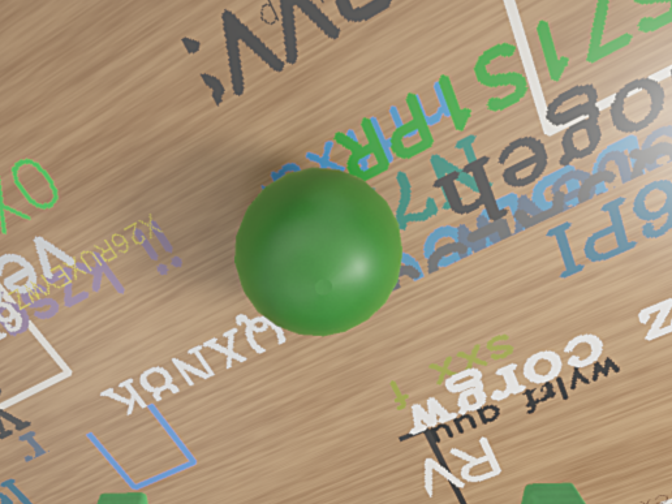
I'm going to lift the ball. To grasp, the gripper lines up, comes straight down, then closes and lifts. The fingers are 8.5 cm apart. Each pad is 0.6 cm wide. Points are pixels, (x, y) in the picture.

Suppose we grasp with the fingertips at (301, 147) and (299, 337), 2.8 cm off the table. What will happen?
It's held firmly, and lifts cleanly.
